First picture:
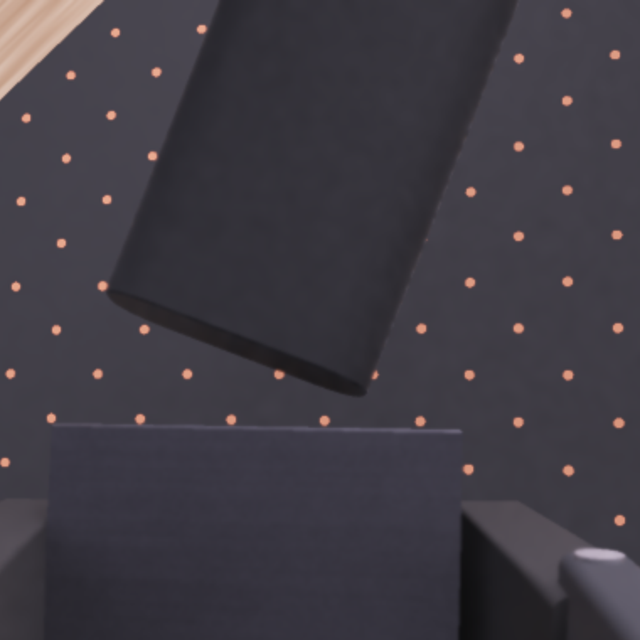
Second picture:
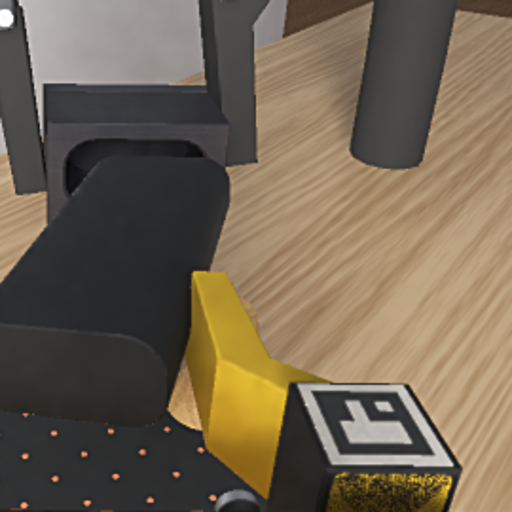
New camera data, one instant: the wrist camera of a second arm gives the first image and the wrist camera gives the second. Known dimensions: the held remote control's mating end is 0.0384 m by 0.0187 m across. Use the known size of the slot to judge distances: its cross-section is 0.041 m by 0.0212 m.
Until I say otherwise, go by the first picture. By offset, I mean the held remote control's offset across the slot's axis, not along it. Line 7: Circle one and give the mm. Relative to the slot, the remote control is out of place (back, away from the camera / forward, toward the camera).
Forward, toward the camera, 1 mm
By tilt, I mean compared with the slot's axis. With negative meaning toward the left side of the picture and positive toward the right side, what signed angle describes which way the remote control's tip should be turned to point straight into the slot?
+19.2°
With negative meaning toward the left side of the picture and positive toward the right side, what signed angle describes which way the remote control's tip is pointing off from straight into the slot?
-19.2°
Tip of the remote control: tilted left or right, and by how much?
Left by 19.2°
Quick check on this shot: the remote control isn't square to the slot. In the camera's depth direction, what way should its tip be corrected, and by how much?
Toward the camera, 3.6°
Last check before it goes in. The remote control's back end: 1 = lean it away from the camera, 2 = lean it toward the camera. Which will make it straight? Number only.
1
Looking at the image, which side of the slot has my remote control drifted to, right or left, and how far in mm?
Left, 5 mm
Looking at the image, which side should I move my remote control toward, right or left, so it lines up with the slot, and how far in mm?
Right, 5 mm
